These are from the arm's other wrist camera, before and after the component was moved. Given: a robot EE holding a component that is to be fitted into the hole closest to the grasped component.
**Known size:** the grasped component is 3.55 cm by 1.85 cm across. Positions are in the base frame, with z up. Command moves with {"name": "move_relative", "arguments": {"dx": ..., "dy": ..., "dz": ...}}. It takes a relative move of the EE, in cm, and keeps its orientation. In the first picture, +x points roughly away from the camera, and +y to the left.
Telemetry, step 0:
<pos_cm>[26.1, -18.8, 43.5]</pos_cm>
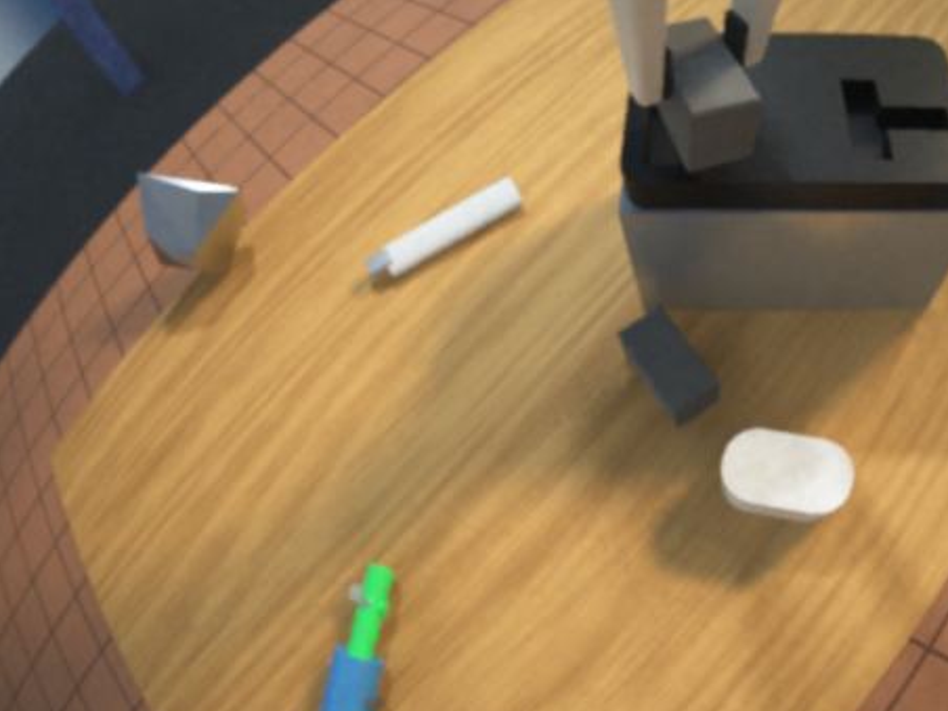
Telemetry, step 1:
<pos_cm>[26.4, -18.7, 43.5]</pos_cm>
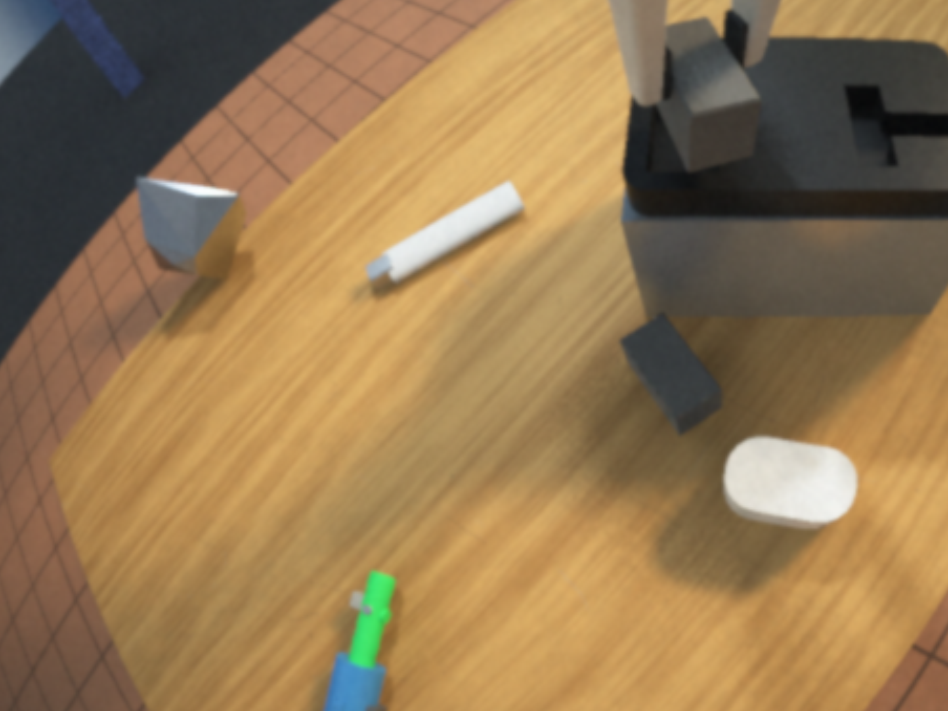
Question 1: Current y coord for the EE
-18.7 cm
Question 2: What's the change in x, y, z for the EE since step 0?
[0.3, 0.1, 0.0]
